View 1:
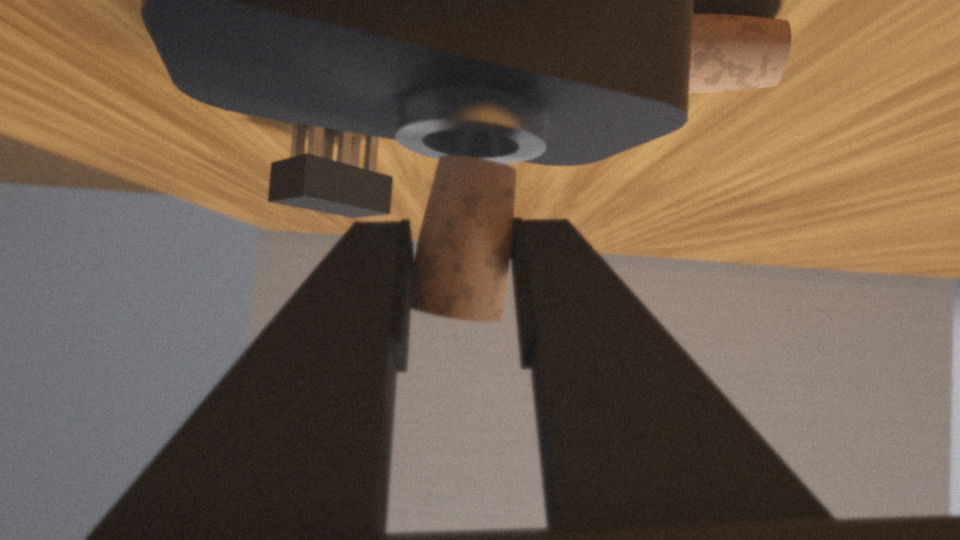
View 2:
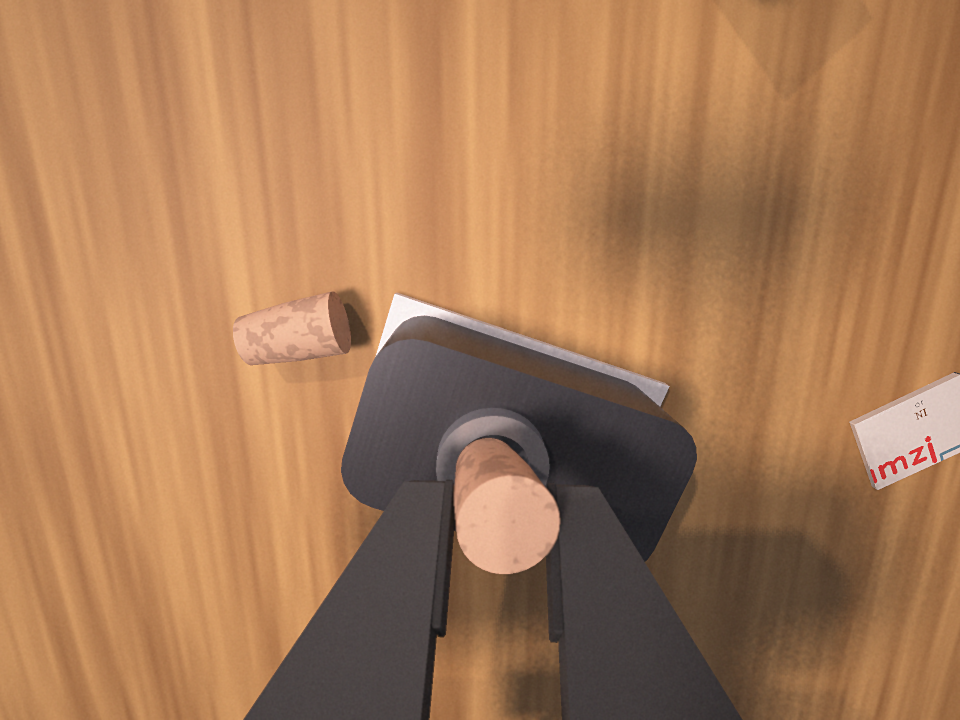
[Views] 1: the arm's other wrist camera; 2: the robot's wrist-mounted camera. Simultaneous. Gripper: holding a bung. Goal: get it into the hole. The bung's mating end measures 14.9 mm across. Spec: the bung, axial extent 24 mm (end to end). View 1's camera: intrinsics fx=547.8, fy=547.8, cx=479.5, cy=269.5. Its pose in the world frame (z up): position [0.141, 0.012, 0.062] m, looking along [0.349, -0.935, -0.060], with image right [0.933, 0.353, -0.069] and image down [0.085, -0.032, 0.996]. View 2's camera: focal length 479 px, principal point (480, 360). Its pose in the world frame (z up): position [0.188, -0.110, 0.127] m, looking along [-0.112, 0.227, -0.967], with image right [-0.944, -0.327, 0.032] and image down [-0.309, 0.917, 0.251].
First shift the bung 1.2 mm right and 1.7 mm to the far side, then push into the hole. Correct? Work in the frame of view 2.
No. Swing the bung's rear end 6 deg left and 6 deg to the far side, pivoting on its tip. Then make that move, and guide it straight in.
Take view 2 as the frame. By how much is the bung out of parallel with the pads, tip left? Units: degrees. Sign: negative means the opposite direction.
10
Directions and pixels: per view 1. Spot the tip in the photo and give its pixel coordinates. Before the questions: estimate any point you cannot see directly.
(477, 164)
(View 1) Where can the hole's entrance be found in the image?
(470, 144)
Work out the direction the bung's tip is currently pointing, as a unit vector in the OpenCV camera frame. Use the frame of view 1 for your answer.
[0.16, -0.99, -0.05]
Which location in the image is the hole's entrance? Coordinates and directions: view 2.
(492, 469)
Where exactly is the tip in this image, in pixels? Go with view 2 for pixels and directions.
(487, 468)
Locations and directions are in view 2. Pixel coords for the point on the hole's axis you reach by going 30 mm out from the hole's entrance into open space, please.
(505, 566)
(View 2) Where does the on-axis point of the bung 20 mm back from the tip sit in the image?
(504, 513)
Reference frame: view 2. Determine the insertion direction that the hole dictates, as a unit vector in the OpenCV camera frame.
[-0.03, -0.25, 0.97]
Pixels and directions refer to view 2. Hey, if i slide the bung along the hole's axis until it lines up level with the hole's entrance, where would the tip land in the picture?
(486, 462)
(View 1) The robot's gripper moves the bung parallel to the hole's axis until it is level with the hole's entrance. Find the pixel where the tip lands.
(479, 148)
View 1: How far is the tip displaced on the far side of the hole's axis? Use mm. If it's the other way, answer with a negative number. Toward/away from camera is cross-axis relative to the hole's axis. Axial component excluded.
1.6
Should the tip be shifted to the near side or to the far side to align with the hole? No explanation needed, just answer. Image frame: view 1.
Near side
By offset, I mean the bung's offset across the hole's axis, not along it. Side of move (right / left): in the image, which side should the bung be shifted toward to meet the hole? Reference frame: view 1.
Left
